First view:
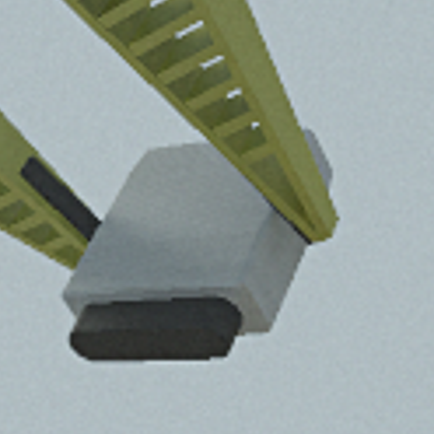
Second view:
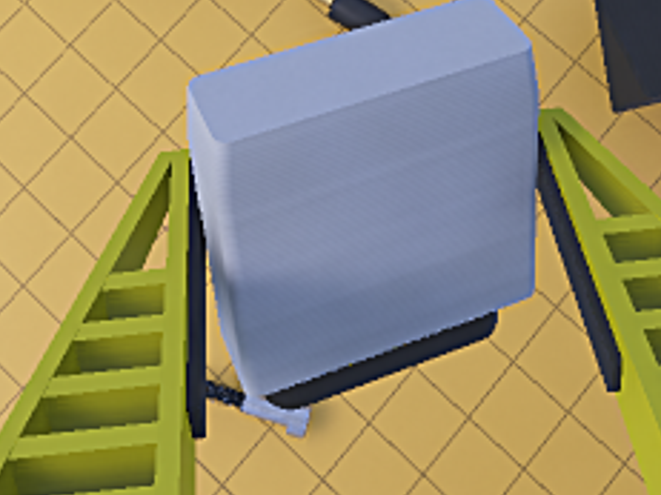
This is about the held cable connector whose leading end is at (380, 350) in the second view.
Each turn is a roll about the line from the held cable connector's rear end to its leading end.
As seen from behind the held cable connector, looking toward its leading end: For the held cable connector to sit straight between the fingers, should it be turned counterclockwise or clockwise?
Clockwise

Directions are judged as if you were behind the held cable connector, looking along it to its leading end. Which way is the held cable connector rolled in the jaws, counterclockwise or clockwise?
Counterclockwise
